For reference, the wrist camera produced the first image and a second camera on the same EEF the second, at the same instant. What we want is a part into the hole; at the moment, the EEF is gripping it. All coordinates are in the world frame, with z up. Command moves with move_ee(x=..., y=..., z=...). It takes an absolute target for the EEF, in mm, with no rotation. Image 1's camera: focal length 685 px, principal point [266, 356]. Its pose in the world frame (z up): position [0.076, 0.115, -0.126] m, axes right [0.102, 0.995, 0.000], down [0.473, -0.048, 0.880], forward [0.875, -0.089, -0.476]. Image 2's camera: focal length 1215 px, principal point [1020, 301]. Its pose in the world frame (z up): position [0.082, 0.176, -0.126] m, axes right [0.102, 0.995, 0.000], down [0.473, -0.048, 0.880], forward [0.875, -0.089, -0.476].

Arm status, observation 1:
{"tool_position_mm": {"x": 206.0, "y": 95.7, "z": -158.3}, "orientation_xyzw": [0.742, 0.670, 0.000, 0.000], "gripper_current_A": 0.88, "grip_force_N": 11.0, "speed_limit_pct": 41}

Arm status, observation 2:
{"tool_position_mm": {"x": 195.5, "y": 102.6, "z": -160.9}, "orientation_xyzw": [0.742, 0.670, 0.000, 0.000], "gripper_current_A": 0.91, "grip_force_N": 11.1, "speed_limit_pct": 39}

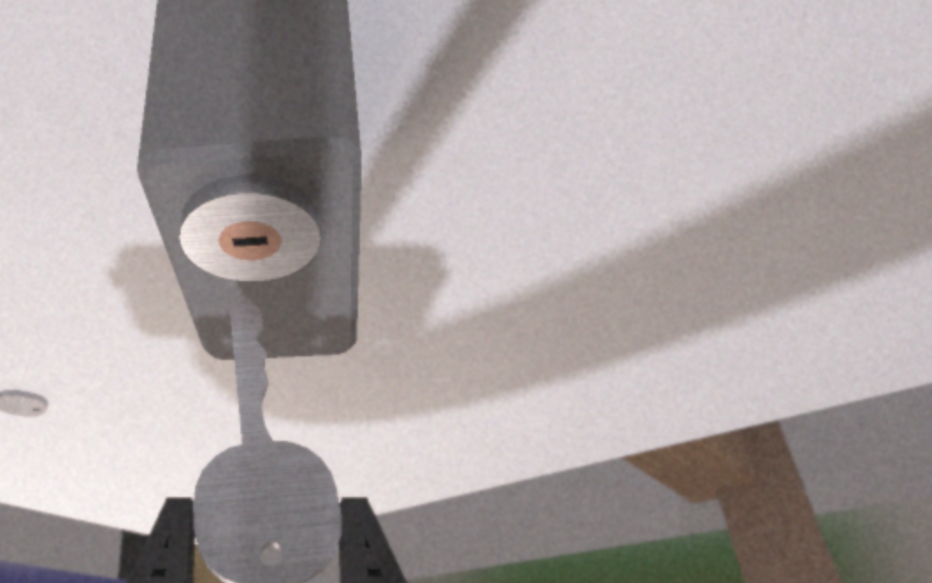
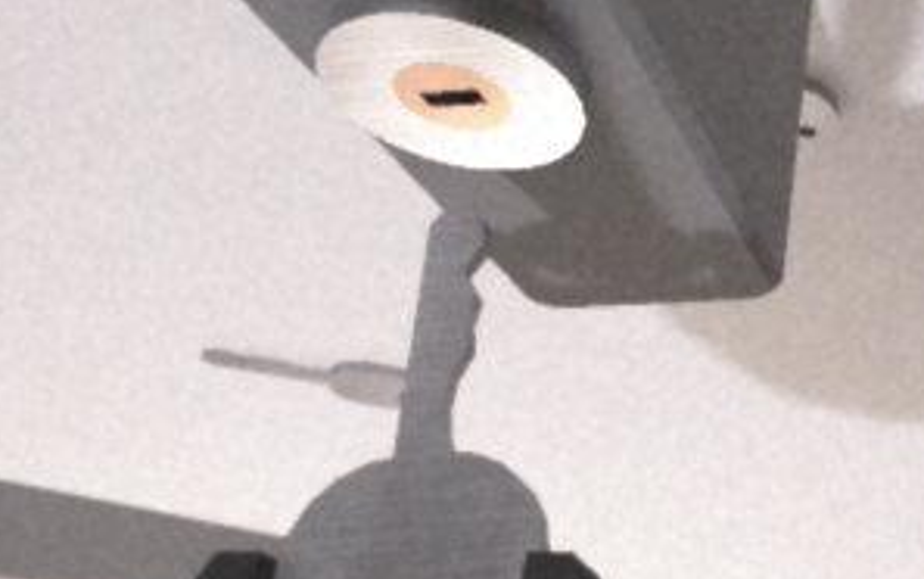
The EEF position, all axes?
{"x": 195.5, "y": 102.6, "z": -160.9}
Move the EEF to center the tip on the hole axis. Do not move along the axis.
move_ee(x=185.0, y=104.9, z=-160.9)
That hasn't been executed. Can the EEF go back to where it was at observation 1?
move_ee(x=206.0, y=95.7, z=-158.3)
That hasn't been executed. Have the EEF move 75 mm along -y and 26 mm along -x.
move_ee(x=169.5, y=27.6, z=-160.9)
